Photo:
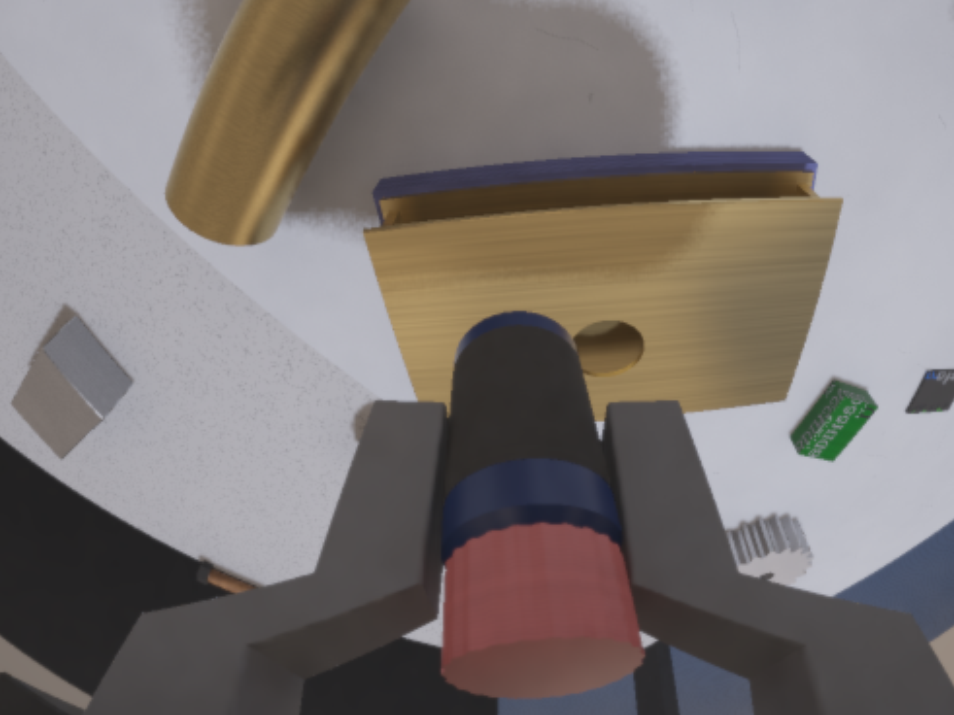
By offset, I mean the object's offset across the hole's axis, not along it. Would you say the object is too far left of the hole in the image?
Yes
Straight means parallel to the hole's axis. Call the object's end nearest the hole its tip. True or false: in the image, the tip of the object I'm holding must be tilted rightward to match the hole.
True
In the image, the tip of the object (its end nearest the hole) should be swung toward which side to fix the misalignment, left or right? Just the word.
right
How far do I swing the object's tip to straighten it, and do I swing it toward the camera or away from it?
6°, toward the camera
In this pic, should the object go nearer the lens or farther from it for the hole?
Farther
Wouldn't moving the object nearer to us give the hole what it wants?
No
